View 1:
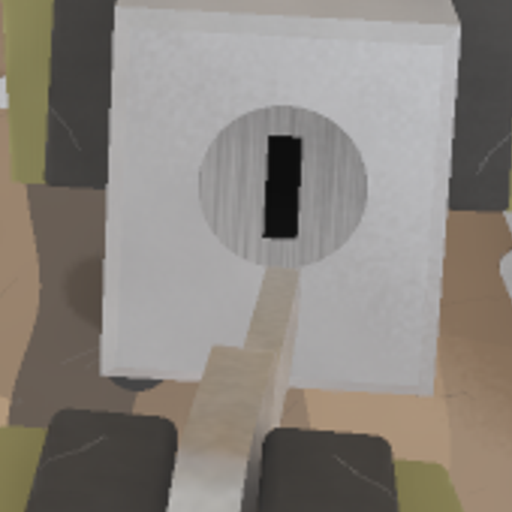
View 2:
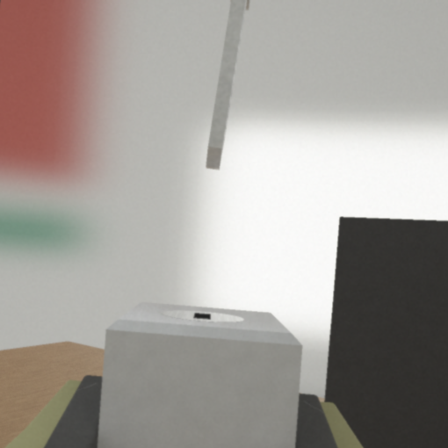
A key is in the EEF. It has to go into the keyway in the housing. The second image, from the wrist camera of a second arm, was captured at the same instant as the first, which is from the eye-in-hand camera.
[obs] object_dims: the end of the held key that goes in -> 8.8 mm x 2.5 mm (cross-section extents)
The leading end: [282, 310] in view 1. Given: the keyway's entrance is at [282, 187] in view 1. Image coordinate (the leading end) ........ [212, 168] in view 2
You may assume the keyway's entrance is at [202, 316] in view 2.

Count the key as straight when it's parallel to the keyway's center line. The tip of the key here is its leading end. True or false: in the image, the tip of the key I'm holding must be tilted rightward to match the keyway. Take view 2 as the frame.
True
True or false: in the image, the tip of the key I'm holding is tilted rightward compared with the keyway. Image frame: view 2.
False
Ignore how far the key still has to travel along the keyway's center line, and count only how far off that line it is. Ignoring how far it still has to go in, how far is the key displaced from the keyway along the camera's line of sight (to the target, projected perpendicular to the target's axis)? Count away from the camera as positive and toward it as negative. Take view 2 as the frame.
+1.4 mm
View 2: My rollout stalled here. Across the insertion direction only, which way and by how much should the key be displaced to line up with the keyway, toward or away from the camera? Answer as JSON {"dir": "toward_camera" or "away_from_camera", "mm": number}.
{"dir": "toward_camera", "mm": 1.4}
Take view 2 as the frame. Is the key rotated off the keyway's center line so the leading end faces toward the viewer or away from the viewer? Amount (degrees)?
0 degrees
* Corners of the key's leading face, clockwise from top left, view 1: [267, 291], [300, 295], [297, 329], [264, 325]
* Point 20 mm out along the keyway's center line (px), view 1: [282, 263]
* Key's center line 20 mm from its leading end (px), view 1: [255, 417]
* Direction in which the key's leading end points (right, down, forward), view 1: [0.13, -0.19, 0.97]
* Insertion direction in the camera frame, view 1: [0.05, -0.20, 0.98]
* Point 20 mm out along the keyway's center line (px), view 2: [210, 203]
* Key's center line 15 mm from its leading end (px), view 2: [225, 85]
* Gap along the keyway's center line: 0.0265 m
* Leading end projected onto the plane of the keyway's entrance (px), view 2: [201, 315]
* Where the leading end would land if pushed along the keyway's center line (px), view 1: [283, 203]
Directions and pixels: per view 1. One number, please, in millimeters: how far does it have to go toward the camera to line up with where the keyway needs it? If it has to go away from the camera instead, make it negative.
+1.4 mm
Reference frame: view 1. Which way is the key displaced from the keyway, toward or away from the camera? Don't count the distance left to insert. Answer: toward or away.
away
